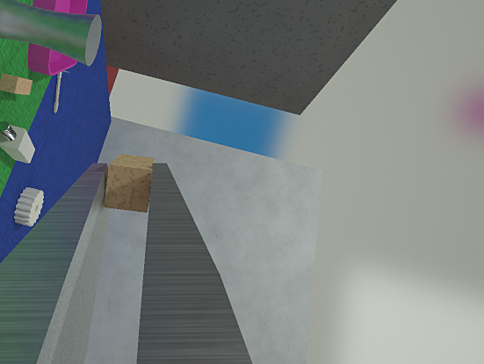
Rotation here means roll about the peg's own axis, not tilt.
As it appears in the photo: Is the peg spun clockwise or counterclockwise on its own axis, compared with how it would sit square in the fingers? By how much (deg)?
7° clockwise
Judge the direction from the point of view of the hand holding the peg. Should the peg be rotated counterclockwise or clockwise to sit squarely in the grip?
counterclockwise
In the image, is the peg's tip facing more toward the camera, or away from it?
away
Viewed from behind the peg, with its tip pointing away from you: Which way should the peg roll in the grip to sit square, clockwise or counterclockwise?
counterclockwise
